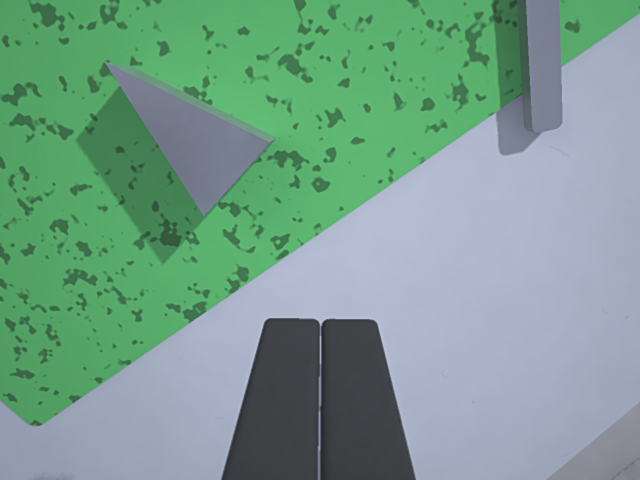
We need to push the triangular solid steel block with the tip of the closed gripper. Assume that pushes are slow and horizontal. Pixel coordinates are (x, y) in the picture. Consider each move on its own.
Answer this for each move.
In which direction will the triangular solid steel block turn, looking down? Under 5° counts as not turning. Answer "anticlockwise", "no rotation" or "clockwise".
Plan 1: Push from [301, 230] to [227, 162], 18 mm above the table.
no rotation
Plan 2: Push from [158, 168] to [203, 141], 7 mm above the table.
no rotation
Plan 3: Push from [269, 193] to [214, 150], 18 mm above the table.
no rotation
